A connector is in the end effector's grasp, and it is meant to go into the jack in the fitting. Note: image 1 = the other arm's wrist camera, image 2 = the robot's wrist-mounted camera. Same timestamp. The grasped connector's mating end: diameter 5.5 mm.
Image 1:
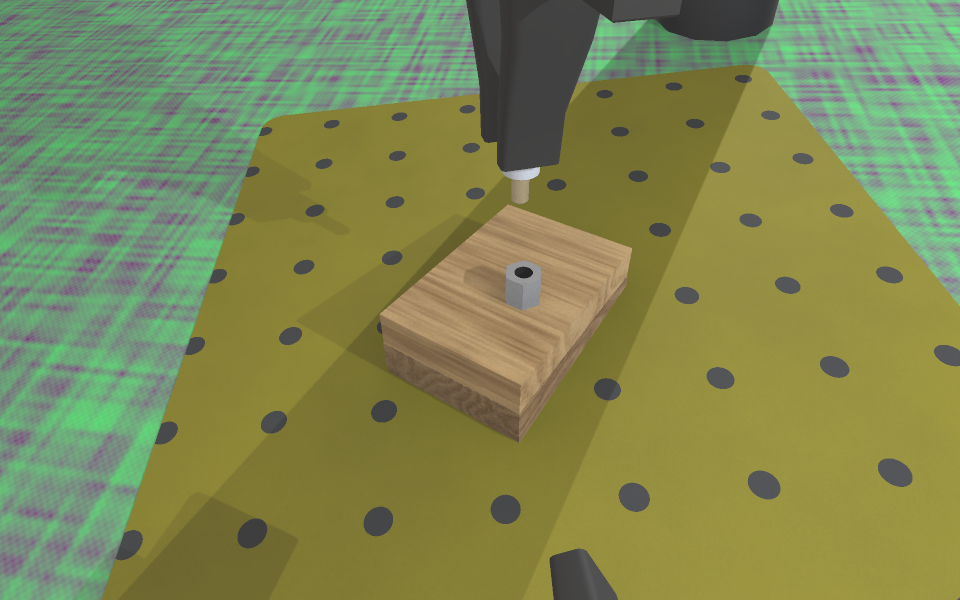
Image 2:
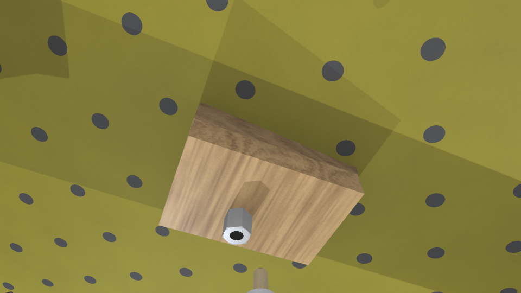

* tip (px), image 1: x=519, y=201
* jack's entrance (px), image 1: x=523, y=272
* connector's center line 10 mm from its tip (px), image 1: x=520, y=173
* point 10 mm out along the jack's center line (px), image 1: x=524, y=248
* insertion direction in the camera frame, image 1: [0.01, 0.75, 0.66]
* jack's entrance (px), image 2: x=236, y=235
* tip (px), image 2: x=260, y=271
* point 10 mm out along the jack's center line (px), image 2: x=234, y=254
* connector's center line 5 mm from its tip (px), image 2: x=260, y=282
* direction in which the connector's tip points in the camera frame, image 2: [0.00, -0.56, 0.83]
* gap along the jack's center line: 2.04 cm
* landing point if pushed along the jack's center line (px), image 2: x=261, y=230
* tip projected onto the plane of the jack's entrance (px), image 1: x=517, y=251
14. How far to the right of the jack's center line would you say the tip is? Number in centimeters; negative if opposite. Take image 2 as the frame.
1.06
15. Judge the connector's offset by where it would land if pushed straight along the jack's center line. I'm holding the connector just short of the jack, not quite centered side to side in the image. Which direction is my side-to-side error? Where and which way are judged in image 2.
Rightward.
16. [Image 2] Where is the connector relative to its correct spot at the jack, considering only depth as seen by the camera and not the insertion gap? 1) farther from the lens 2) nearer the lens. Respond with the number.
2
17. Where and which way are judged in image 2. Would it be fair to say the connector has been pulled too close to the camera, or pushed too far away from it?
pulled
